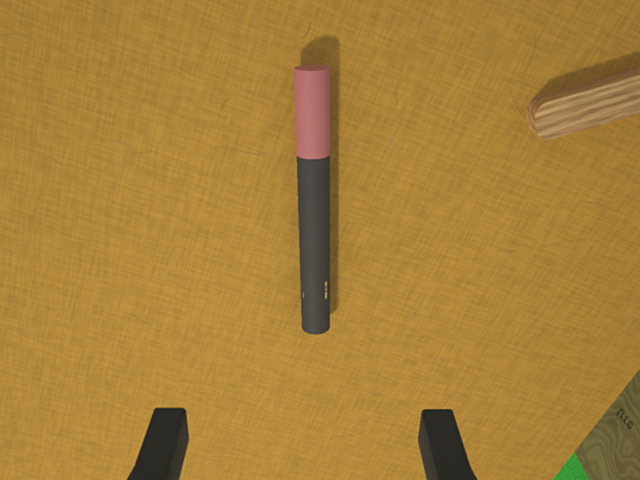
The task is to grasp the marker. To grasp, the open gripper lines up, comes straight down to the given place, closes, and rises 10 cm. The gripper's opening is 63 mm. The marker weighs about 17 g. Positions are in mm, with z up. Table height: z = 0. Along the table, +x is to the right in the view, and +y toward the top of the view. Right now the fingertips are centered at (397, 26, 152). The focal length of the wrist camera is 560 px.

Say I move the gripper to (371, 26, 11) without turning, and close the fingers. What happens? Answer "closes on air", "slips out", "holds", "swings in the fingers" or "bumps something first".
bumps something first

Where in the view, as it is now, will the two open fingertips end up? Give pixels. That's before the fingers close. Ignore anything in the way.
(190, 213) and (317, 215)
